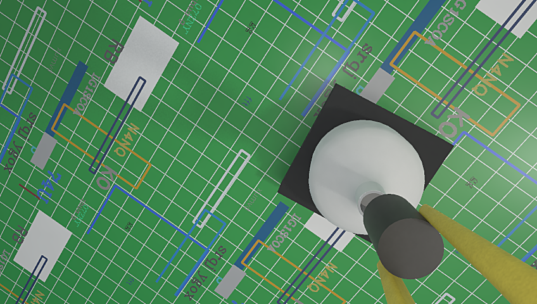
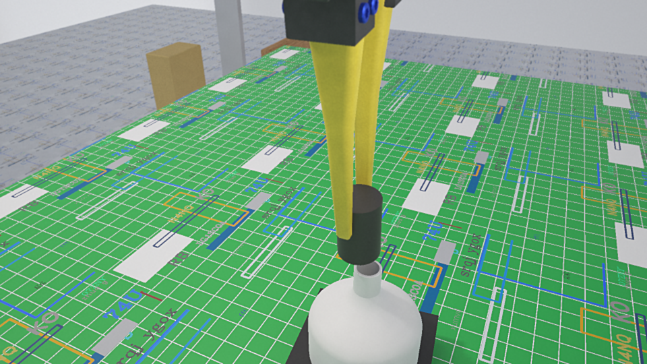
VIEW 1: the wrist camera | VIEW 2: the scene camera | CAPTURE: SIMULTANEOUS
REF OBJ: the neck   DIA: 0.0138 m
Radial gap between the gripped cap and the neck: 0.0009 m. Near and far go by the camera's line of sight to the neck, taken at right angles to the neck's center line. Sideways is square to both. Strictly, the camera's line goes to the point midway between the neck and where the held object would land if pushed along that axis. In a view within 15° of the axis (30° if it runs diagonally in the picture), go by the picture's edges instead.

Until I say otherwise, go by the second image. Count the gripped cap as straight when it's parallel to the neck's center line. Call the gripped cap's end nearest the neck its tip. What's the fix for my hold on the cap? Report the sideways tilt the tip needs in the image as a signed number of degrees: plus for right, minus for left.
-2°
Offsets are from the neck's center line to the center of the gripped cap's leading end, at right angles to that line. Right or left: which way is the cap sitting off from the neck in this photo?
left
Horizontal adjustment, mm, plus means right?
4.9 mm
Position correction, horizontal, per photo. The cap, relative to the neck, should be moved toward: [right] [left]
Right
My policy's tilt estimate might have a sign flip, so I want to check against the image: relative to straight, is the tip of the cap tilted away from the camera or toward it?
The tip is tilted away from the camera.
